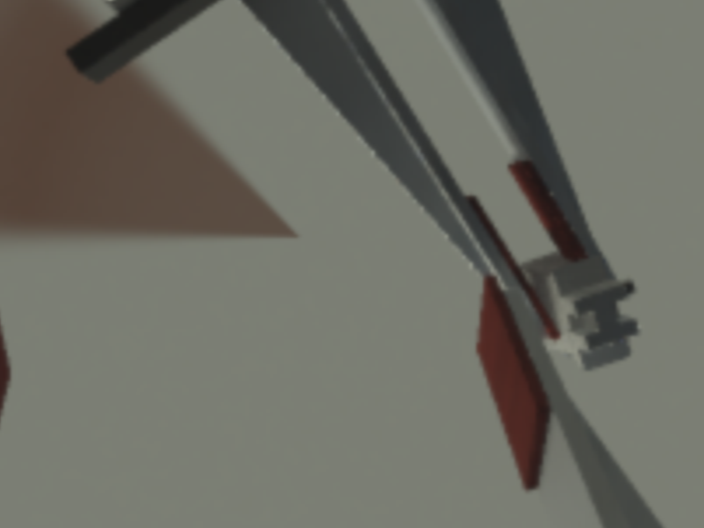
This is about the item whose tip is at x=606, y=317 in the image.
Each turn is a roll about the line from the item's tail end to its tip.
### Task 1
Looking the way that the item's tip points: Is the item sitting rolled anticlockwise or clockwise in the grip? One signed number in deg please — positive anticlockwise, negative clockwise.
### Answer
13
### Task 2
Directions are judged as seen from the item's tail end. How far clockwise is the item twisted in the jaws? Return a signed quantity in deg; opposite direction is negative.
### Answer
-13
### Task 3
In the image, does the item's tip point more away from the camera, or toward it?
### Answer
Toward
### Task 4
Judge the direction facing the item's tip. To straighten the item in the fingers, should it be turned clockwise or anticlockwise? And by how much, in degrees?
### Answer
13° anticlockwise
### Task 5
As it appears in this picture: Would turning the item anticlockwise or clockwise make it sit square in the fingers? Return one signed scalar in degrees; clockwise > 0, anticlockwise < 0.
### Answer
-13
